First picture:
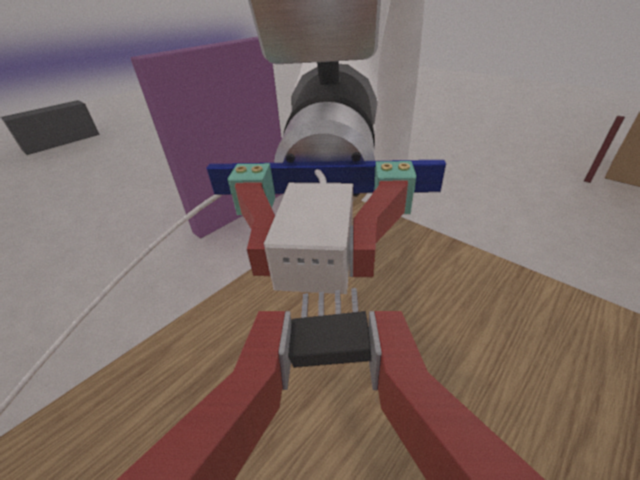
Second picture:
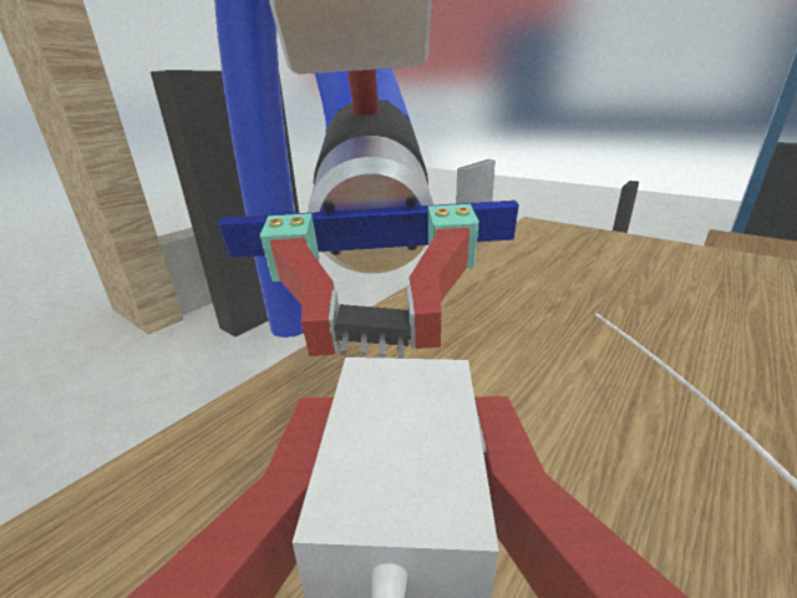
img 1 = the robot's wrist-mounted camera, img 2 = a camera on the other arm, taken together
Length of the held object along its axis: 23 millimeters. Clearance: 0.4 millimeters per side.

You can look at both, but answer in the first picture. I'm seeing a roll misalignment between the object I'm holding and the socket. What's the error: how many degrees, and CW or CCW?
8° CCW

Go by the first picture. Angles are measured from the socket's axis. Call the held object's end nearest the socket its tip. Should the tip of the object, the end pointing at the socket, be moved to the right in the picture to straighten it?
Yes

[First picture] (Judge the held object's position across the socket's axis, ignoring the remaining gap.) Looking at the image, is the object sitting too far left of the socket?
No

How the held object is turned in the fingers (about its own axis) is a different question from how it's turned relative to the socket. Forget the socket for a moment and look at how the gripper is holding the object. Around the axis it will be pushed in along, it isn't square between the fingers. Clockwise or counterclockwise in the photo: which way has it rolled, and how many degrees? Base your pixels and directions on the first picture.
counterclockwise, 10 degrees

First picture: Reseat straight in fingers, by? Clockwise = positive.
+10°
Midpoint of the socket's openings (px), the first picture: (308, 261)
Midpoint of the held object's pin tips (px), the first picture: (329, 292)
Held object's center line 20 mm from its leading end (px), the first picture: (329, 350)
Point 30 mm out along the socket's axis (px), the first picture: (290, 336)
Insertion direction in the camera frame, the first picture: [0.12, -0.62, 0.78]
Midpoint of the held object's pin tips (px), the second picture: (372, 355)
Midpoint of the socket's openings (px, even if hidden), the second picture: (403, 378)
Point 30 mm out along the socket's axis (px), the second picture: (407, 314)
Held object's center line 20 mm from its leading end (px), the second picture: (373, 319)
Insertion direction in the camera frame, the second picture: [-0.05, 0.46, -0.88]
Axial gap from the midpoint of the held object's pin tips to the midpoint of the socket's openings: 11.8 mm
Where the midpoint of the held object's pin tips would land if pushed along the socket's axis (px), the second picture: (367, 384)
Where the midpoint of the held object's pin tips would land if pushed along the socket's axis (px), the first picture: (333, 266)
